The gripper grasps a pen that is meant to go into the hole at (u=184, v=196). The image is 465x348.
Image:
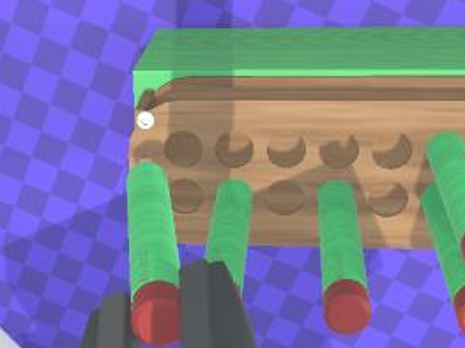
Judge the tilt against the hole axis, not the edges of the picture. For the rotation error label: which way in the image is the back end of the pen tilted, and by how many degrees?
Right, 9°
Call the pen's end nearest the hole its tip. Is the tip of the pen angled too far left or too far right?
Too far left
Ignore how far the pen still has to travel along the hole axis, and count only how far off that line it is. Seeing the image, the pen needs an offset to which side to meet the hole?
The right
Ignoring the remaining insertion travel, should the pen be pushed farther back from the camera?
Yes.
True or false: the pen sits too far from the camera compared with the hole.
False
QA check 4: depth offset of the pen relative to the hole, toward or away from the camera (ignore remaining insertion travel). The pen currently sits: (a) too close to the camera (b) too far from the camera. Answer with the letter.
a
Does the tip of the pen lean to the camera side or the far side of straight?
It leans to the far side, by 3°.
